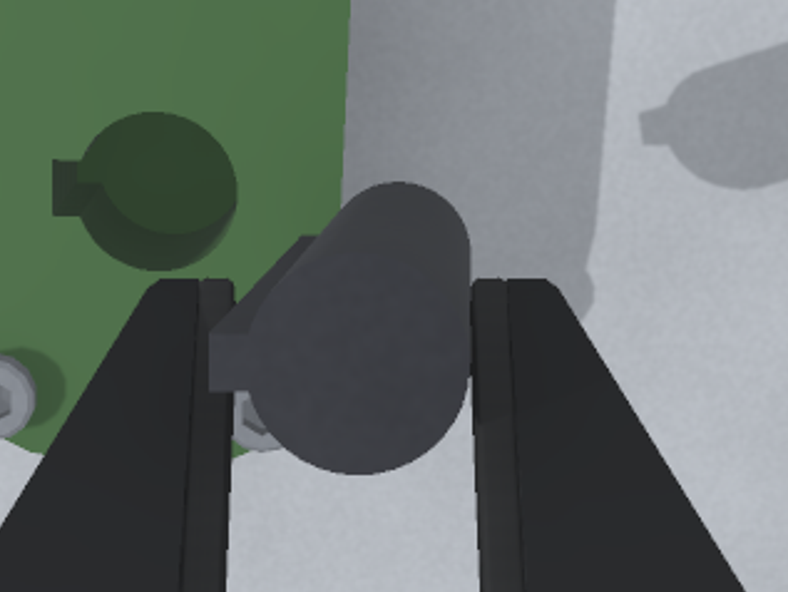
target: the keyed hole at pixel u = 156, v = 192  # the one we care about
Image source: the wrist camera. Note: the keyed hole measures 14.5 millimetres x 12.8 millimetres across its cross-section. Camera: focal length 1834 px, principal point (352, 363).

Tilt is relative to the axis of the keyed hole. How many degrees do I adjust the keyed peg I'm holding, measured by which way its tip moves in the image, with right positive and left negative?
-4°
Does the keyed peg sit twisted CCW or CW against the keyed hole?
It sits twisted 3° CCW.
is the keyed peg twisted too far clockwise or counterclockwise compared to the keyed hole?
counterclockwise
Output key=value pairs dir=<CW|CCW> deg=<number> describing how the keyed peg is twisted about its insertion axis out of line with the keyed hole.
dir=CCW deg=3
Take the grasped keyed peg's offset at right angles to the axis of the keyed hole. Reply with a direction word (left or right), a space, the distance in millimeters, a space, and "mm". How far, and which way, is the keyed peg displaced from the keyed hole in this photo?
right 18.9 mm
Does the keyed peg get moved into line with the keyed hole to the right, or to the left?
left
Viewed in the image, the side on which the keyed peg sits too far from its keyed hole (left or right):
Right
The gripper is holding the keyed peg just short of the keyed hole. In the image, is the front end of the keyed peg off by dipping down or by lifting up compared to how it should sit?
down
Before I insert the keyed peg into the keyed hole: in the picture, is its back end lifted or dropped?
Lifted
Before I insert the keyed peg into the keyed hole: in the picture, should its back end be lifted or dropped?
Dropped
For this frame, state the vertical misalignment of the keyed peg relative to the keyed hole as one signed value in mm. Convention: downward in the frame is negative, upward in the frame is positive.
-3.9 mm
